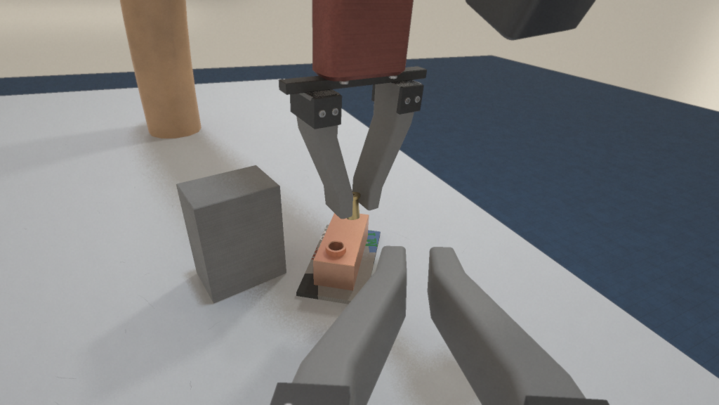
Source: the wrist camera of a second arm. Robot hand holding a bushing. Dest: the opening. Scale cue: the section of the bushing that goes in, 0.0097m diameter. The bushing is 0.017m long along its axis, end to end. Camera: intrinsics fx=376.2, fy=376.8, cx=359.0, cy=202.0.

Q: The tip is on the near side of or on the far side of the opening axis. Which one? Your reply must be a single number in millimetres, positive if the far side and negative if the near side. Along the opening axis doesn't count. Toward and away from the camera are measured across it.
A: -7
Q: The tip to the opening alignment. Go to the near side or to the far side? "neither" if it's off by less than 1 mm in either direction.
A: far side
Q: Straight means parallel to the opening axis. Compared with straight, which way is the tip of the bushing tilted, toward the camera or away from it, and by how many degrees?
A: Toward the camera, 11°
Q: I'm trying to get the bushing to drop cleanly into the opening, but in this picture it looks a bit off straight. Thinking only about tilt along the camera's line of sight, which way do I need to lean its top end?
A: Toward the camera
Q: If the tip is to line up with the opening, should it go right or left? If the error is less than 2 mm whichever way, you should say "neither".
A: left
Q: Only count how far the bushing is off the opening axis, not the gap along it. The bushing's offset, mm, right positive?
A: 12 mm
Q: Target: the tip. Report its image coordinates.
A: (353, 217)
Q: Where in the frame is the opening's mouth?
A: (335, 245)
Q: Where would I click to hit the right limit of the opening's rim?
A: (343, 245)
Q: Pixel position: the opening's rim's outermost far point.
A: (336, 241)
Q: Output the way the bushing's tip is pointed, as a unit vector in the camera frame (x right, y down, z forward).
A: [0.08, 0.94, 0.33]
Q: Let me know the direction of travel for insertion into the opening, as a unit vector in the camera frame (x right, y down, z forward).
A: [-0.04, 0.86, 0.51]
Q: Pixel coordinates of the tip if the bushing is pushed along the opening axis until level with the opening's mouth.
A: (351, 251)
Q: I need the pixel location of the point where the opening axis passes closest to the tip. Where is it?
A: (336, 211)
